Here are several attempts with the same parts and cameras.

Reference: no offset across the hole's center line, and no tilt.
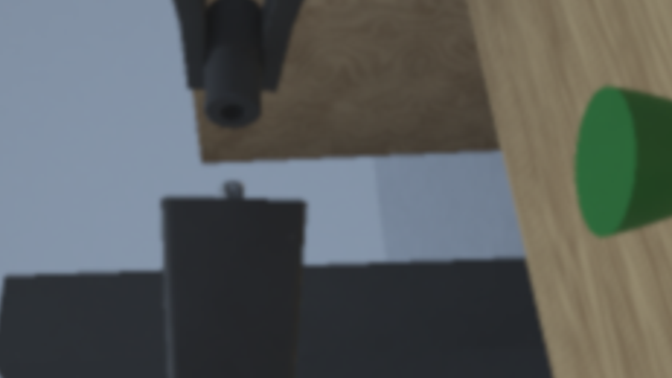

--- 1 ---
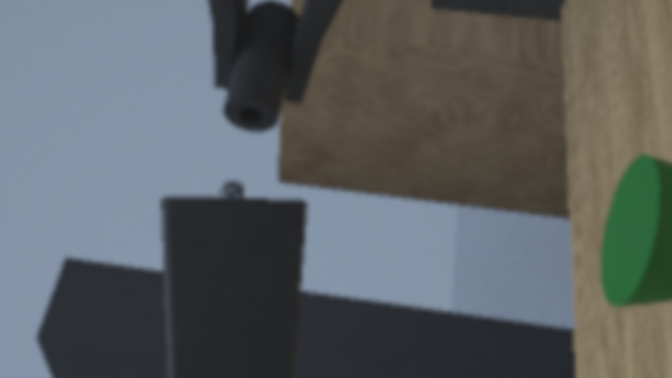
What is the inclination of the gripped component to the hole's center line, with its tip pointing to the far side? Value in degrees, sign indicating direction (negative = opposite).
0.0

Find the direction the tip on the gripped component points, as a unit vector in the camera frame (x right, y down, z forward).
[0.02, -0.93, 0.38]

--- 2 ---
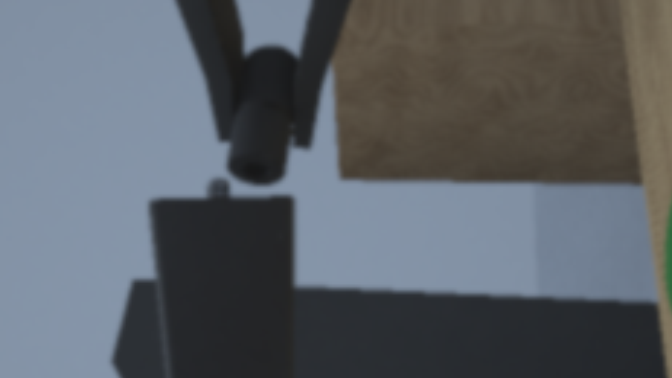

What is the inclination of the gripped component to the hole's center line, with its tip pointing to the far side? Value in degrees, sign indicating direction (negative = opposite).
-0.3

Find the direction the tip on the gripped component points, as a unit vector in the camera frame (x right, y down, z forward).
[-0.04, -0.93, 0.36]

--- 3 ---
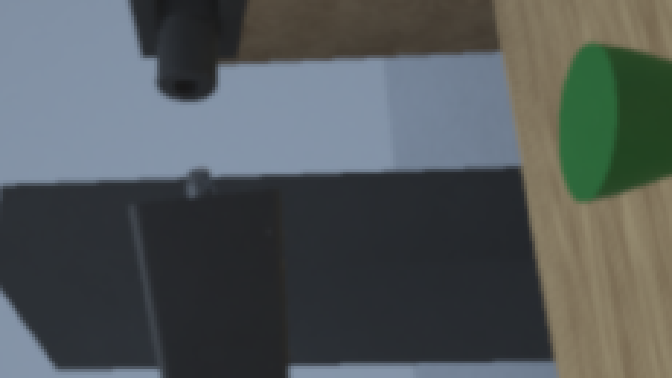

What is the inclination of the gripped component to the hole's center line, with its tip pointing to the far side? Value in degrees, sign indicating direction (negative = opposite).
-0.7

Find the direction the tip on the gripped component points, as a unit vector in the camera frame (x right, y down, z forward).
[-0.11, -0.96, 0.24]

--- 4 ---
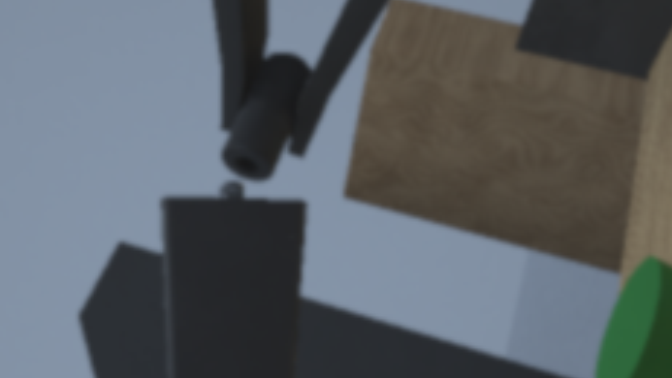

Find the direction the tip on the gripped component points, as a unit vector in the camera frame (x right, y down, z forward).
[0.02, -0.93, 0.38]
